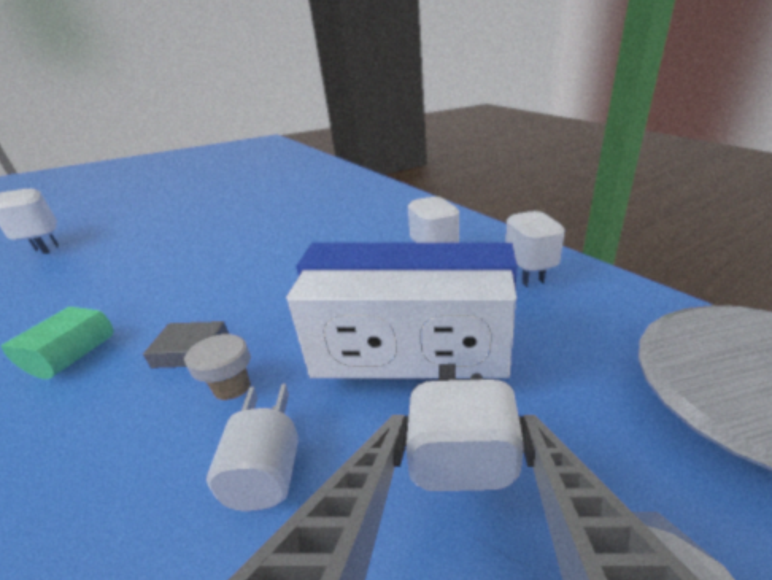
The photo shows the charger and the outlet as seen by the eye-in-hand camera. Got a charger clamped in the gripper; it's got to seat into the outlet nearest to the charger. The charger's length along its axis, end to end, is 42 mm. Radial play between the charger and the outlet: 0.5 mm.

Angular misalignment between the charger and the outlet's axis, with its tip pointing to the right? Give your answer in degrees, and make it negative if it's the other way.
-2
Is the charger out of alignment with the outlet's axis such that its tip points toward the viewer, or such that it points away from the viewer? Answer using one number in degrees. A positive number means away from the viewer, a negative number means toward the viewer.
1
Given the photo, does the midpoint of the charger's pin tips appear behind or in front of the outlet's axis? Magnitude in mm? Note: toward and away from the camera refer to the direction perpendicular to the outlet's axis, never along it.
in front, 1 mm
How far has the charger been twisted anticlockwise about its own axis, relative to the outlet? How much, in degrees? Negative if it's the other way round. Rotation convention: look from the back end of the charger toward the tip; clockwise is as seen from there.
0
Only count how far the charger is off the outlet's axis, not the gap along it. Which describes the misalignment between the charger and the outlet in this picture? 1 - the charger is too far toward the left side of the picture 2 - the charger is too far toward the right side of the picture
2
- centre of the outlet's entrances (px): (455, 342)
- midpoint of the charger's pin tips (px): (461, 377)
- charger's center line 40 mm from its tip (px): (465, 462)
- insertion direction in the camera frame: [0.00, -0.61, 0.80]
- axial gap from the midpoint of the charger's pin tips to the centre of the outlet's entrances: 23 mm
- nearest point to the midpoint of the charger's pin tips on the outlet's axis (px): (454, 378)
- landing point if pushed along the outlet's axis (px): (461, 340)
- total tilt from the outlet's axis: 2 degrees
